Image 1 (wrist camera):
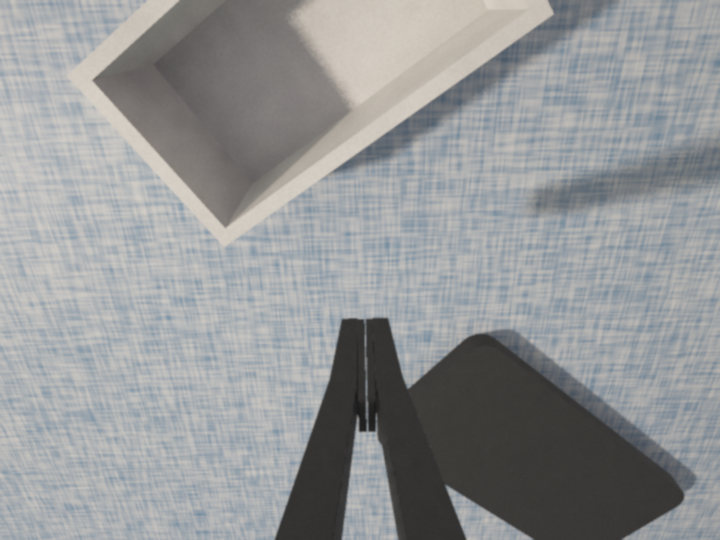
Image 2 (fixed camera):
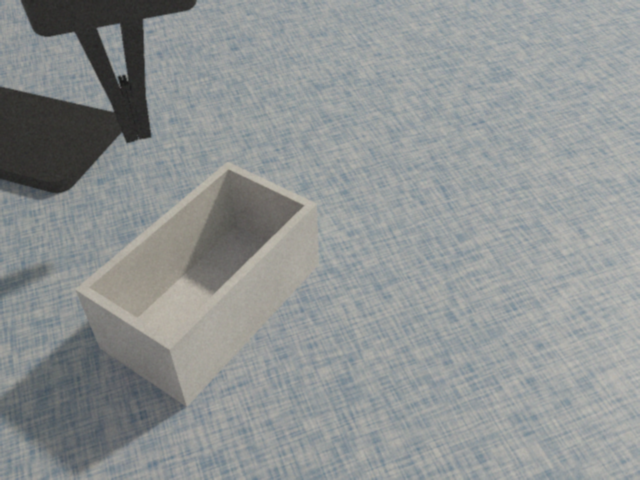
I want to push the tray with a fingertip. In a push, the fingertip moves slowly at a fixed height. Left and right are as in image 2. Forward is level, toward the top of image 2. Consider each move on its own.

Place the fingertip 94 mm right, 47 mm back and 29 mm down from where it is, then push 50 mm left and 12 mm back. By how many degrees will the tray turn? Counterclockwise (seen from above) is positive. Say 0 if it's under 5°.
15

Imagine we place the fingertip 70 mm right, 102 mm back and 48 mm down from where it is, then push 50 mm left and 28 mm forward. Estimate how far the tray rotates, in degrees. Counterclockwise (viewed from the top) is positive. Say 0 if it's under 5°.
-36

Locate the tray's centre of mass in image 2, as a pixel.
(209, 281)

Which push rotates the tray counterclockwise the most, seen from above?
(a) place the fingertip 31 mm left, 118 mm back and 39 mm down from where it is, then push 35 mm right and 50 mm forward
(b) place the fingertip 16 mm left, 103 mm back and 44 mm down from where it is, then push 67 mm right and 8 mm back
(b)

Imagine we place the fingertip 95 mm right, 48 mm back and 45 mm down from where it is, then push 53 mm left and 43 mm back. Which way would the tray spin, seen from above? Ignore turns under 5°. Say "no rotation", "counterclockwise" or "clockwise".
clockwise

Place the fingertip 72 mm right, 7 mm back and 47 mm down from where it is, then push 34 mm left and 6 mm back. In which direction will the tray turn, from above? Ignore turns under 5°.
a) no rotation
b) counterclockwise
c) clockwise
b

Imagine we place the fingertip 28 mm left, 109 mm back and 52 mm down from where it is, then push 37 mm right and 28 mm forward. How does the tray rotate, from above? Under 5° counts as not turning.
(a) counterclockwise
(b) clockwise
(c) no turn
c

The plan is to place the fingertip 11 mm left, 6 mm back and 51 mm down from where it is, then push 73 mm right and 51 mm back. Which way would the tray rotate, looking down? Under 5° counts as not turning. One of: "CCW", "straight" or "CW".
CW

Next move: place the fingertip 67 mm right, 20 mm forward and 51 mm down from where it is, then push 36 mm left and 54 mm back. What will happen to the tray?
It slides, and turns counterclockwise by about 20° (seen from above).

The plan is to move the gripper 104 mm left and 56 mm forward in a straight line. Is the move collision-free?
Yes
